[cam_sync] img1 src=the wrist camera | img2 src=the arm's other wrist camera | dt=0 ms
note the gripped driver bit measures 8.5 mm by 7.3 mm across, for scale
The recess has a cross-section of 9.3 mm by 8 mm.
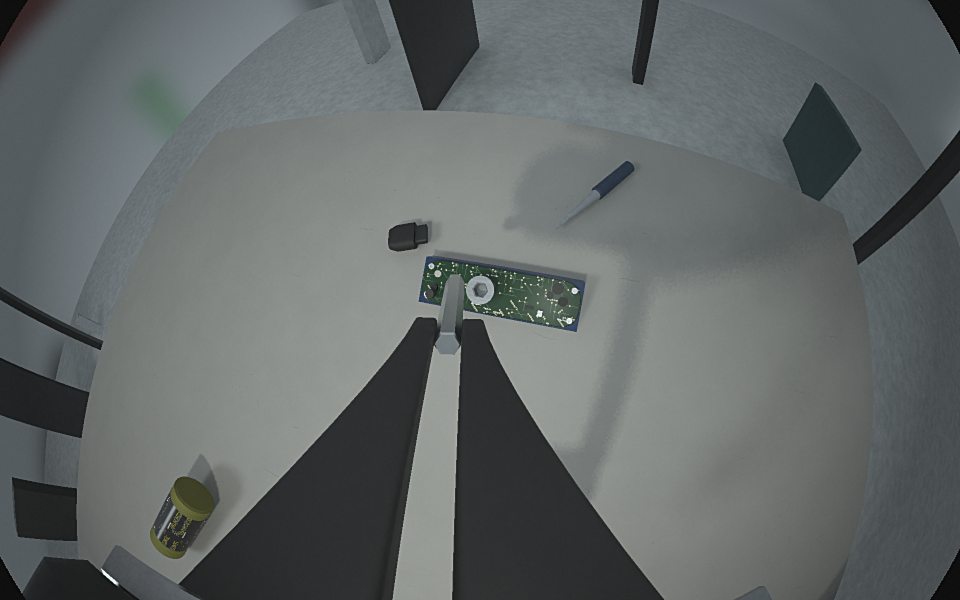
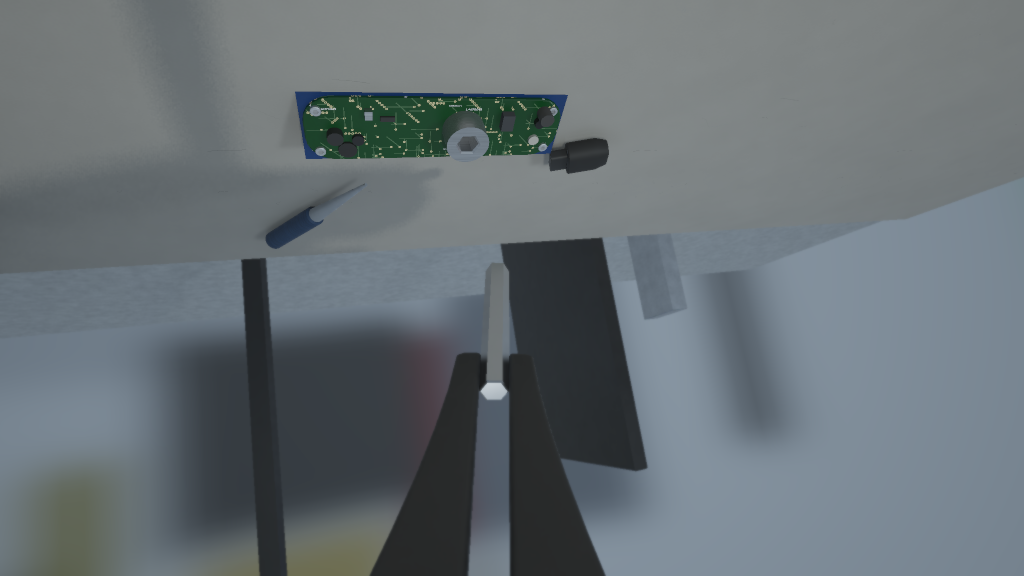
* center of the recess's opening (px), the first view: [479, 290]
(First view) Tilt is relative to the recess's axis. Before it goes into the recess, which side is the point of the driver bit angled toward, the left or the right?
It's angled toward the left.
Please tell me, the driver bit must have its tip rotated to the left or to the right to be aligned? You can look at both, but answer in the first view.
To the right.
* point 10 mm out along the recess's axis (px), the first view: [476, 289]
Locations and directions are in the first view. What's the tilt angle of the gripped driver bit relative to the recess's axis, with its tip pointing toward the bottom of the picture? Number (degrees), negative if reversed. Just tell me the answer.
-21
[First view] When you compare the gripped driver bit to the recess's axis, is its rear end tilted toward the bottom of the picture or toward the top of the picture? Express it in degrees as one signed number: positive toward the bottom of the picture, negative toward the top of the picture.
21
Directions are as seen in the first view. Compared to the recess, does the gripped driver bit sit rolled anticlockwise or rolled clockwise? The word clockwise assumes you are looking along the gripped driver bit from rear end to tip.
anticlockwise
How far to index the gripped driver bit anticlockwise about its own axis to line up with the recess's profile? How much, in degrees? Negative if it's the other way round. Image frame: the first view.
-6
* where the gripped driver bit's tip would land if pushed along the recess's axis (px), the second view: [461, 148]
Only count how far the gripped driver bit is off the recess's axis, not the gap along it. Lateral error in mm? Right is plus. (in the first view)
3 mm
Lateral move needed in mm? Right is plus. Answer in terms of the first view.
-3 mm
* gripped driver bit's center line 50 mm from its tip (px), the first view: [449, 329]
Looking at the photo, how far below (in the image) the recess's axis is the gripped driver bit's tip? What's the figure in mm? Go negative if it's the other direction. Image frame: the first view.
-1
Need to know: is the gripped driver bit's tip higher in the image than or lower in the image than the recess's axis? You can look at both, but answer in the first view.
higher
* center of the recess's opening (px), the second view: [468, 145]
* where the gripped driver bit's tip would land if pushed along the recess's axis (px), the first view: [484, 288]
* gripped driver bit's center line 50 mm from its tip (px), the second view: [494, 365]
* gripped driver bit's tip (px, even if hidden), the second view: [497, 270]
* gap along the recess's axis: 67 mm
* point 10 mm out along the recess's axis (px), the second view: [472, 160]
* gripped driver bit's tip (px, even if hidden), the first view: [455, 282]
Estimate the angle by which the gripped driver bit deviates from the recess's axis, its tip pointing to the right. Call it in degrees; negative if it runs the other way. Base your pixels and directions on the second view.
9
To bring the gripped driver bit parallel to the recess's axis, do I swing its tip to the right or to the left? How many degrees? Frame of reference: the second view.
left, 9 degrees
